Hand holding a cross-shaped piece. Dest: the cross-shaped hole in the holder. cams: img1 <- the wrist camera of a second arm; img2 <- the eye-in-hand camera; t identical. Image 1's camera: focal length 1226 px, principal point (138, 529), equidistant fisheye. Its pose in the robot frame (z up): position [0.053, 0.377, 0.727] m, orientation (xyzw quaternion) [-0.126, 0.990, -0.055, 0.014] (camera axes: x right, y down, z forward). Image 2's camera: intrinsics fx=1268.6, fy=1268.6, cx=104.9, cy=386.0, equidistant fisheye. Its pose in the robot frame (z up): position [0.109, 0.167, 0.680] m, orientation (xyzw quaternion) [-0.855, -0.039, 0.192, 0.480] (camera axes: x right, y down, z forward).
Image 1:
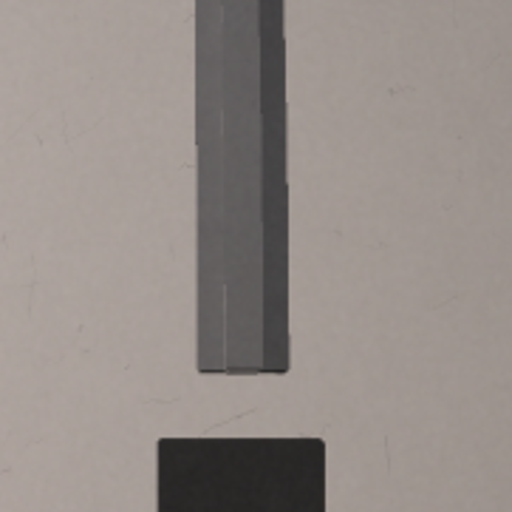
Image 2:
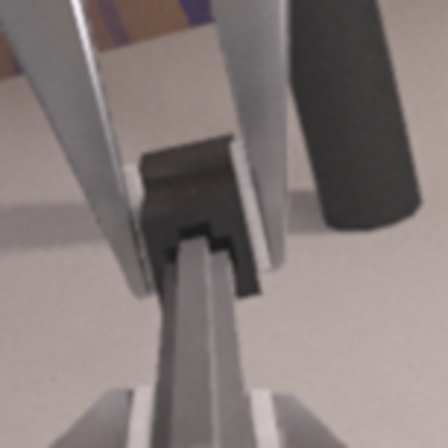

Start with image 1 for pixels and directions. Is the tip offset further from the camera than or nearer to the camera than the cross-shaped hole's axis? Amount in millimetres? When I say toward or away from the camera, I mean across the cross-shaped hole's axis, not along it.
0.2 mm further
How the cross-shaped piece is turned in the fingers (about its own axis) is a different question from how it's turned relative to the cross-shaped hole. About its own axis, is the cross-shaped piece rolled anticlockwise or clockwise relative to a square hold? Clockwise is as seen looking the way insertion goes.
Anticlockwise
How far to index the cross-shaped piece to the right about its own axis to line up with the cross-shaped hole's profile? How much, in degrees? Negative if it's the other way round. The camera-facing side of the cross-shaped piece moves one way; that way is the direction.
0.0
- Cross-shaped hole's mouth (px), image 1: (238, 438)
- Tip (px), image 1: (242, 373)
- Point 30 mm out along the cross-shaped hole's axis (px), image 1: (236, 167)
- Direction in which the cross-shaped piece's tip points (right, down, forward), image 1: [0.00, 1.00, 0.08]
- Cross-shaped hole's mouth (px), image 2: (201, 257)
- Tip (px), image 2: (199, 269)
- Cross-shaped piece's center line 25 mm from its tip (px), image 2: (200, 310)
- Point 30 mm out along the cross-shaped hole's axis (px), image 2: (203, 304)
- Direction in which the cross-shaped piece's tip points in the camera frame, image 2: [0.07, -0.33, 0.94]
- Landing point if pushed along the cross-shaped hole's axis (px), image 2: (198, 259)
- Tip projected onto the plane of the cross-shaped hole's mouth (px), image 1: (242, 438)
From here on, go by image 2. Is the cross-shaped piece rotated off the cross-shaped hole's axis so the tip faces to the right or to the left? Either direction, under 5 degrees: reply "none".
none
